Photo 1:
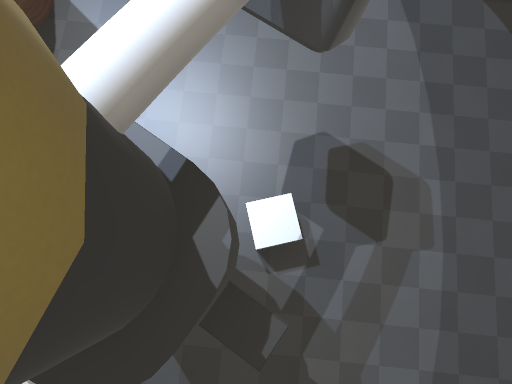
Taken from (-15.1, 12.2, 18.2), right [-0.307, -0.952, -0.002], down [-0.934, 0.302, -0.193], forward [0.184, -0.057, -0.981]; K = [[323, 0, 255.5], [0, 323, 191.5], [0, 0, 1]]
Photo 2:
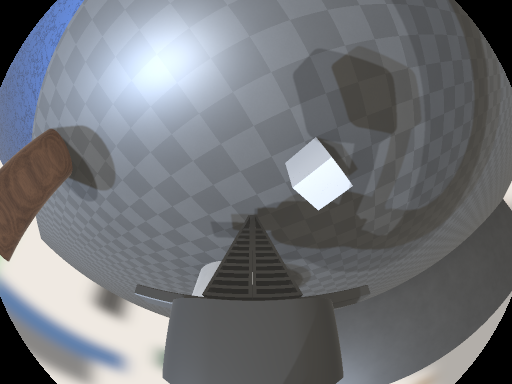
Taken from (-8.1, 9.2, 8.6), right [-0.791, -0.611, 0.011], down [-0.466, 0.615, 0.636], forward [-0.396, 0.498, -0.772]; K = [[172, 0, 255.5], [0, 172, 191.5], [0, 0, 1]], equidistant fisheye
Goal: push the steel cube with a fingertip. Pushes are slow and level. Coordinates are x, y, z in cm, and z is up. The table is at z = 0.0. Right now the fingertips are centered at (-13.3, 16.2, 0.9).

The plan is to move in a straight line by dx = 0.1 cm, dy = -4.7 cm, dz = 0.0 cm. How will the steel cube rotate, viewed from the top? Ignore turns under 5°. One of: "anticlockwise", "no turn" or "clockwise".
clockwise

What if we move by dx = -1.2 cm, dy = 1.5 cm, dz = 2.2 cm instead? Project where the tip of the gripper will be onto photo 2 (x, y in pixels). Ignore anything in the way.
(253, 261)

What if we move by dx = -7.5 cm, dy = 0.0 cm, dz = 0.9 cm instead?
(320, 258)
